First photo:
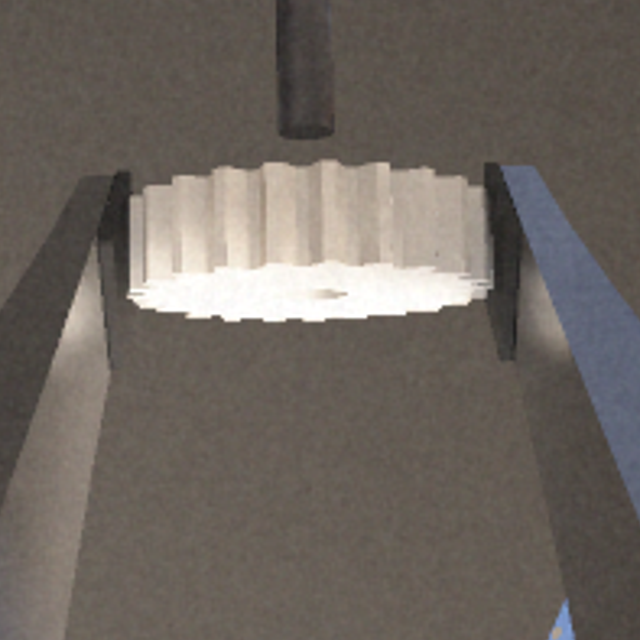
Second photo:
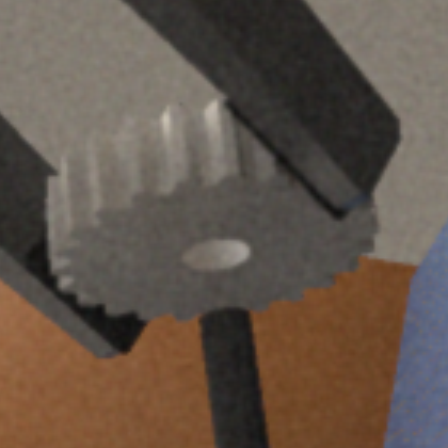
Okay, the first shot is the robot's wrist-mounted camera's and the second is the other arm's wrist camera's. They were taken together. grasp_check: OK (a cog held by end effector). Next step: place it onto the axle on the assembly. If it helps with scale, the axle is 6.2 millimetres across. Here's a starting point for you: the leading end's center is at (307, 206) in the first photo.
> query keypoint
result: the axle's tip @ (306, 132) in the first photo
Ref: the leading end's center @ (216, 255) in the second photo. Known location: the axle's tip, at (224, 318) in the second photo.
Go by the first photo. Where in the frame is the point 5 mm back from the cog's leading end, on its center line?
(308, 250)
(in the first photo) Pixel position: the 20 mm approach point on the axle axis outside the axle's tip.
(310, 310)
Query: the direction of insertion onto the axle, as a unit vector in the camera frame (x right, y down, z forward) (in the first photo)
[-0.02, -0.99, 0.16]
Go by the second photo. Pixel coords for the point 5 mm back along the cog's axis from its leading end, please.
(211, 219)
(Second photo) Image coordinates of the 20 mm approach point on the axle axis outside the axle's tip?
(205, 172)
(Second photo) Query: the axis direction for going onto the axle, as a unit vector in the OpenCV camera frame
[0.13, 0.96, -0.23]
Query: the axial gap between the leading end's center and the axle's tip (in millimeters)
8.4 mm
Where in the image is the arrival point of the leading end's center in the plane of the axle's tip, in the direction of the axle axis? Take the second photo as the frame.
(224, 318)
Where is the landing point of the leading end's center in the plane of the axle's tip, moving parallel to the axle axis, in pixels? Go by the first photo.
(306, 132)
